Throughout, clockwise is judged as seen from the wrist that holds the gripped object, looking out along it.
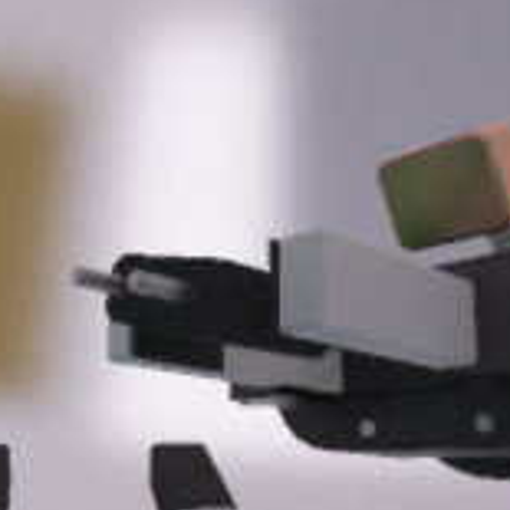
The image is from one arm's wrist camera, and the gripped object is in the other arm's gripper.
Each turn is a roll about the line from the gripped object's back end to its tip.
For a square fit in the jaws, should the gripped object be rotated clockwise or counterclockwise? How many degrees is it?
15 degrees clockwise
